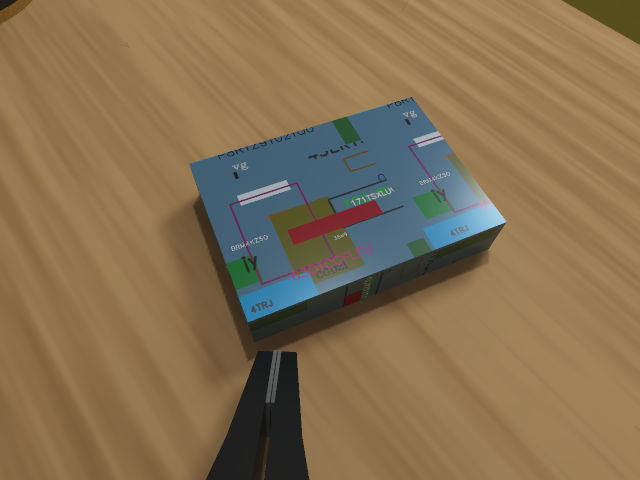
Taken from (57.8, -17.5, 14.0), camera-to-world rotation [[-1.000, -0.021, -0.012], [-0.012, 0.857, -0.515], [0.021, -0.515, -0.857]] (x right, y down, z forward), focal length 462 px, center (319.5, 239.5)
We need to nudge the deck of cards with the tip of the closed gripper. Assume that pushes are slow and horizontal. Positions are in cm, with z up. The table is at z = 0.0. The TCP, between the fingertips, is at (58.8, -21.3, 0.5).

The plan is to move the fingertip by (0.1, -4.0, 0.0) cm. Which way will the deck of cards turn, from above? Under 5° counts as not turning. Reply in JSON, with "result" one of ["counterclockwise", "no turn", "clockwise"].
{"result": "clockwise"}
